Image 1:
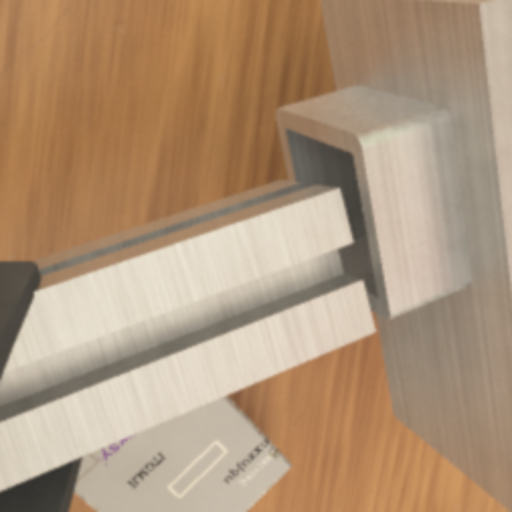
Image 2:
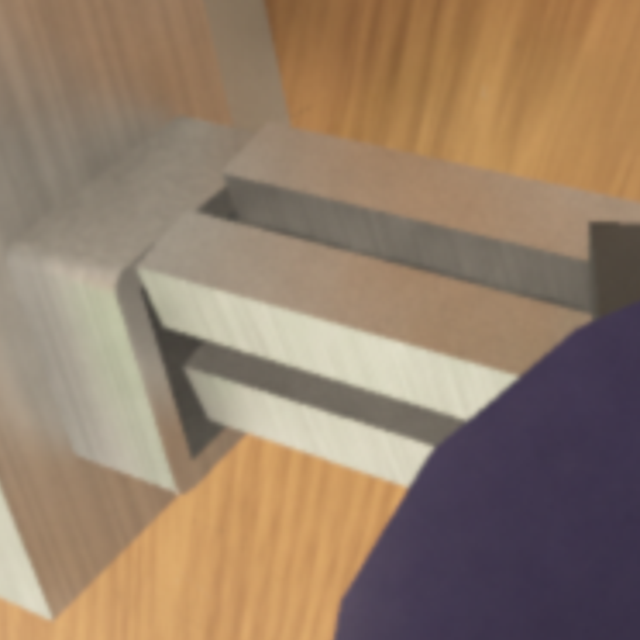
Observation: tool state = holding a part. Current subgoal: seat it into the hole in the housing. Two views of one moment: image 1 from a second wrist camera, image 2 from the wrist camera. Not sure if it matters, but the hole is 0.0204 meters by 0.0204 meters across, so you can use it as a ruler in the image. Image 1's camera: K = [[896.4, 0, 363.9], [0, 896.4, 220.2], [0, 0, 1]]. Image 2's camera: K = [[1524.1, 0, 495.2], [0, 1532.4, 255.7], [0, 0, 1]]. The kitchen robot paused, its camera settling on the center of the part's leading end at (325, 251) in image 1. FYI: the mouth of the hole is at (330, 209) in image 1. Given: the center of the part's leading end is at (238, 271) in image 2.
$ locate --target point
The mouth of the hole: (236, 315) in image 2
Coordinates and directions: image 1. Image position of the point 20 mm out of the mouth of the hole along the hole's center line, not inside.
(195, 256)

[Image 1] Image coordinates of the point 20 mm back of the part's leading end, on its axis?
(192, 301)

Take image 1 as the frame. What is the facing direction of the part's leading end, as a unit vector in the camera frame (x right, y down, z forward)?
[0.86, -0.31, 0.41]

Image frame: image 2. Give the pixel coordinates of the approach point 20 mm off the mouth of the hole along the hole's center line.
(409, 366)

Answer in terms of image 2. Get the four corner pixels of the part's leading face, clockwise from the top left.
(267, 122), (324, 276), (209, 419), (135, 266)

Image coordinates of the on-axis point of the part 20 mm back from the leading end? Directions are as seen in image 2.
(416, 321)

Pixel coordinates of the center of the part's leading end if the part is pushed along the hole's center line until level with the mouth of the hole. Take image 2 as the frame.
(222, 267)

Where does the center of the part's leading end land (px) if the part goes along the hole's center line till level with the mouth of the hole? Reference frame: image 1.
(337, 247)

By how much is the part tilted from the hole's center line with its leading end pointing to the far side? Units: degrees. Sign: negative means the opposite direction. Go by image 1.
0

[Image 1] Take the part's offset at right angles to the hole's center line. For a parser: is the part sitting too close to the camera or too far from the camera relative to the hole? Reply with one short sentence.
It is too far from the camera.

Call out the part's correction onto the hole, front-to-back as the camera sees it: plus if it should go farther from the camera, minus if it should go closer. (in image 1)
-2 mm

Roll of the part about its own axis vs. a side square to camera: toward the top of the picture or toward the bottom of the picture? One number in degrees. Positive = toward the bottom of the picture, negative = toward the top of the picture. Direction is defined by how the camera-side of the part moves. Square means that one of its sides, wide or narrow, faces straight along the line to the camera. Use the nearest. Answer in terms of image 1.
+15

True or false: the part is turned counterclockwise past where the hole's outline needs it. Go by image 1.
True

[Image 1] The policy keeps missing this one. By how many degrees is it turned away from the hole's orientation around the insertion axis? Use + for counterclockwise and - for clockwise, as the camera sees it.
9°

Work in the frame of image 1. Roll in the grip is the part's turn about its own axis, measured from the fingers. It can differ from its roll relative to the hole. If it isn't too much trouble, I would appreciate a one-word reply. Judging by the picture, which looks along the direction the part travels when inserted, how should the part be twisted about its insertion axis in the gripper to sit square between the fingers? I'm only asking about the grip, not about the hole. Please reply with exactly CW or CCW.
CW

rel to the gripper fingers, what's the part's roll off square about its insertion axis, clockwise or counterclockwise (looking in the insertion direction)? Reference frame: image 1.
counterclockwise

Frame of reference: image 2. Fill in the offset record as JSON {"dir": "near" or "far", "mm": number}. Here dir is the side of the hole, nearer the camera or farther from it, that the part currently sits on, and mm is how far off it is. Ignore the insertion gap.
{"dir": "near", "mm": 4}

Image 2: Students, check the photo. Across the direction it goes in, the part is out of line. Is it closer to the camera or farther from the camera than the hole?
Closer
